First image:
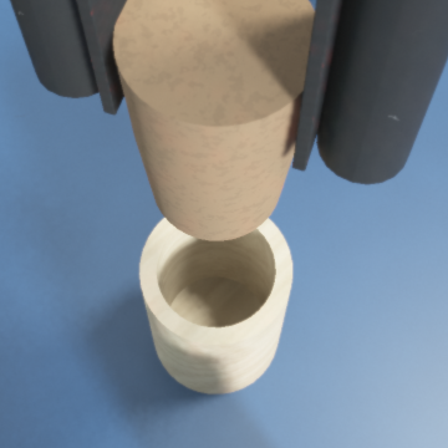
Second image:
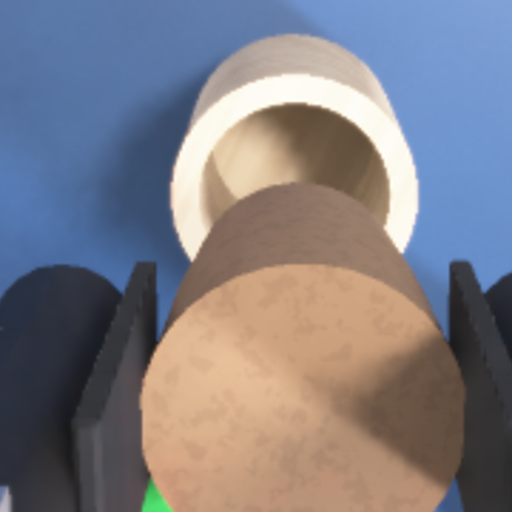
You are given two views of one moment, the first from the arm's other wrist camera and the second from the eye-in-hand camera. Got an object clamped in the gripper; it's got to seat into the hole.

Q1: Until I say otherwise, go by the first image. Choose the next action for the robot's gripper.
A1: It's lined up and straight, so guide it straight in.
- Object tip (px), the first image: (216, 180)
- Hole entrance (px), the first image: (216, 268)
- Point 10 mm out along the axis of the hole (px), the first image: (216, 249)
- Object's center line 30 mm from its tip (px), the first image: (217, 76)
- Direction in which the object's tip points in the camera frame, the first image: [-0.01, 0.51, 0.86]
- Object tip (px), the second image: (297, 284)
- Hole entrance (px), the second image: (294, 198)
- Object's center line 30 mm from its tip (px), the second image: (301, 383)
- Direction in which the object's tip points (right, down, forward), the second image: [0.02, -0.29, 0.96]
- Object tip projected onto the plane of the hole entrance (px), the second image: (294, 197)
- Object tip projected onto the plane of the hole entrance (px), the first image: (216, 267)
